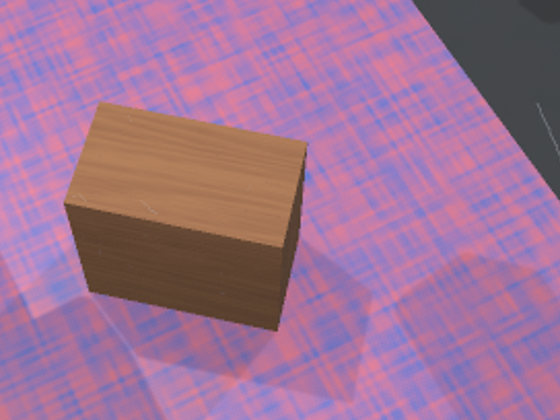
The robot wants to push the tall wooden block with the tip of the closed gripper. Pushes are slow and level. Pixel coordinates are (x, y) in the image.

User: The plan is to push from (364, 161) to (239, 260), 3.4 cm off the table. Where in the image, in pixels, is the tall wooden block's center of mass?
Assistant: (191, 221)

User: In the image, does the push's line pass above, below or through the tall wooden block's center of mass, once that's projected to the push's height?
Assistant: Below it

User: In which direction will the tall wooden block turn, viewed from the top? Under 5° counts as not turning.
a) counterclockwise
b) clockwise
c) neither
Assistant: b
